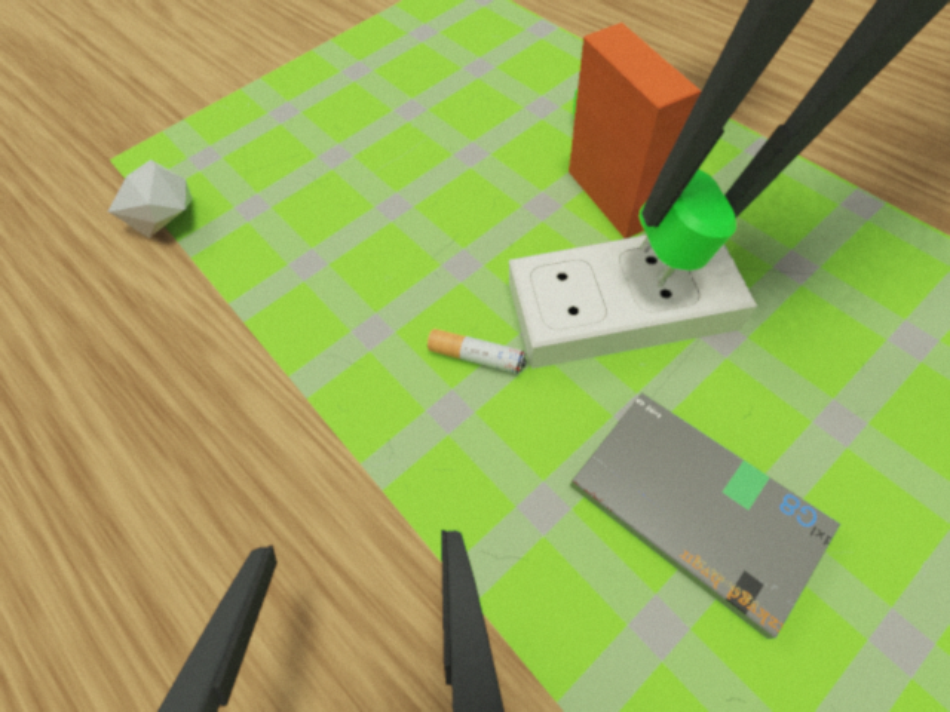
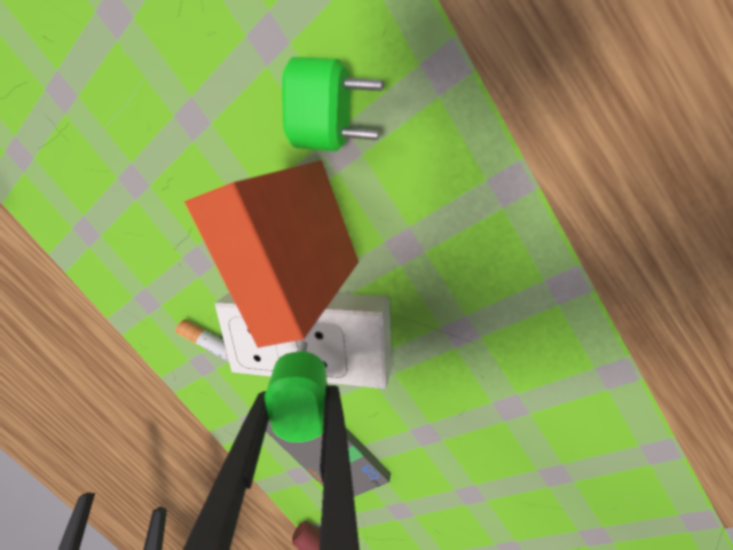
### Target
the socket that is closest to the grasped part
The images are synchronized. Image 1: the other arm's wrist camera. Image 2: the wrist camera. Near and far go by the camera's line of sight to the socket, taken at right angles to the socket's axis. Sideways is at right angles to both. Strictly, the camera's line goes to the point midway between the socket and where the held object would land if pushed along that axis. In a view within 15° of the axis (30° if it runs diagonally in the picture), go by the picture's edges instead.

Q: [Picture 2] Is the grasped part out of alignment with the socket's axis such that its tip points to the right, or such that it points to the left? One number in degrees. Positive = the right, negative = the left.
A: -13.9
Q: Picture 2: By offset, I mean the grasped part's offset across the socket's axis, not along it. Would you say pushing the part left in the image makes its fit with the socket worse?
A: Yes
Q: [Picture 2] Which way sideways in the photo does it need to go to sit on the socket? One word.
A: right
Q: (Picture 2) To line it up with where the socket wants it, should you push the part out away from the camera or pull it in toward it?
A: Pull in
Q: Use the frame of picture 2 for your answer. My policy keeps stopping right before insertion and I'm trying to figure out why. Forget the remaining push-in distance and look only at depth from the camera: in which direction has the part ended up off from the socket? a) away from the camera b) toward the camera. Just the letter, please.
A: a
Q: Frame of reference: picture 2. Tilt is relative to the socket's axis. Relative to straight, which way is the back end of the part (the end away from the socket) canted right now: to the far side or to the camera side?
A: Camera side
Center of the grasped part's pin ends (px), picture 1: (650, 266)
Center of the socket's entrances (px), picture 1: (658, 276)
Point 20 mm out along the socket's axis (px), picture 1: (669, 247)
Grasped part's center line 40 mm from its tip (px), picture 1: (702, 196)
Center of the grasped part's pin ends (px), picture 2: (305, 358)
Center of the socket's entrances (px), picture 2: (320, 350)
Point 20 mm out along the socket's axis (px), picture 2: (307, 373)
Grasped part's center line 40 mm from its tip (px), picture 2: (296, 414)
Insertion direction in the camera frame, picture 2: [0.23, -0.38, 0.90]
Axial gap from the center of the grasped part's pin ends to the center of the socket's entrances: 8.7 mm
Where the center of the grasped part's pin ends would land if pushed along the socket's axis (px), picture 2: (311, 349)
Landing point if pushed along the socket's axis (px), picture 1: (646, 278)
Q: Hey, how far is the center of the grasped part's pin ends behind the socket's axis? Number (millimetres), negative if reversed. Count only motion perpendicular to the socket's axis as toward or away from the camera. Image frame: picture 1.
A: -3.0
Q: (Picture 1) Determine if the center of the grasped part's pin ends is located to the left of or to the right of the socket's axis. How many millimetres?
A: Left, 4.6 mm
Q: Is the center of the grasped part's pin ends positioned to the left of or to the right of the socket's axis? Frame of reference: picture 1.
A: Left
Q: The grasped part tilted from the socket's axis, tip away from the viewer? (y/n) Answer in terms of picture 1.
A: No
